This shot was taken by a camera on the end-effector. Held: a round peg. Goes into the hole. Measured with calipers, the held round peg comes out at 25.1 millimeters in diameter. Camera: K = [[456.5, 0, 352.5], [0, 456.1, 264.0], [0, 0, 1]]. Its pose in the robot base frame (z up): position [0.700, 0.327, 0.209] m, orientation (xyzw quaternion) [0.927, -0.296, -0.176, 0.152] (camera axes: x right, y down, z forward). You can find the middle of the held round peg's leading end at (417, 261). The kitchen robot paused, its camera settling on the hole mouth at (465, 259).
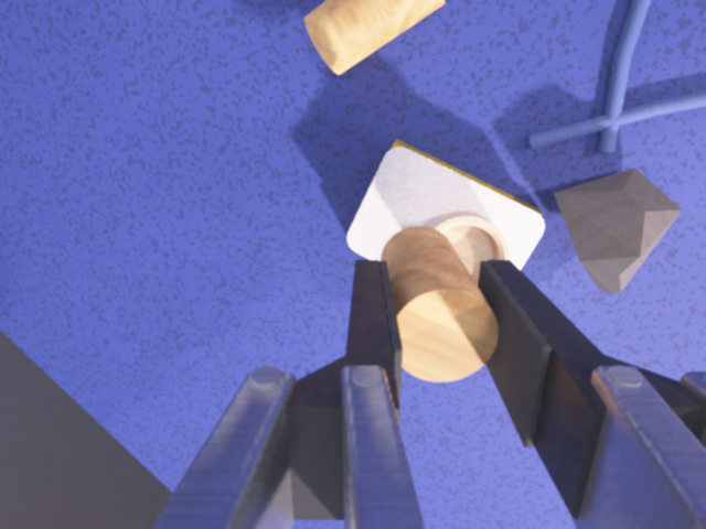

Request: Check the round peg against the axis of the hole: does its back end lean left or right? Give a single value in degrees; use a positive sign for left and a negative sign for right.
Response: -9
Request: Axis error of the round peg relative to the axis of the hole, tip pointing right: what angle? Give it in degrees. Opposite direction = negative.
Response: -9
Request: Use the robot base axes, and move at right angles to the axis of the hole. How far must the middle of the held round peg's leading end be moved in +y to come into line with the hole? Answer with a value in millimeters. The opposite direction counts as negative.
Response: -13.4
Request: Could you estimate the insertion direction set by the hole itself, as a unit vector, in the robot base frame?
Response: [-0.16, -0.08, -0.98]
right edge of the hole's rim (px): (500, 260)
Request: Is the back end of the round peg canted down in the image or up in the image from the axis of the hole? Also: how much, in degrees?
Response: 8° down
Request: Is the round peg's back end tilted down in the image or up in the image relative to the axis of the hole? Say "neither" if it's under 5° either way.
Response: down
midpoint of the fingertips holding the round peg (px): (430, 298)
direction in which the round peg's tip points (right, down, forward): [0.00, -0.38, 0.93]
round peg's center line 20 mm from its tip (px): (426, 287)
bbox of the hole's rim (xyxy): [430, 225, 500, 292]
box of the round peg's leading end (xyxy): [379, 225, 455, 295]
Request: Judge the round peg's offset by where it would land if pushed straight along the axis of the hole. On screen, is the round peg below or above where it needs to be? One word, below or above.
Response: above
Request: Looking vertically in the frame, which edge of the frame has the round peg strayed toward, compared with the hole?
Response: The top edge
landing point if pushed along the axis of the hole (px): (419, 247)
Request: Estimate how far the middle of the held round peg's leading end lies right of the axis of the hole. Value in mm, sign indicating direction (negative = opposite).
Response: -17.3
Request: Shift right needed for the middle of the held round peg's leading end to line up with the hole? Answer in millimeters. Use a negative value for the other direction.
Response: 17.3
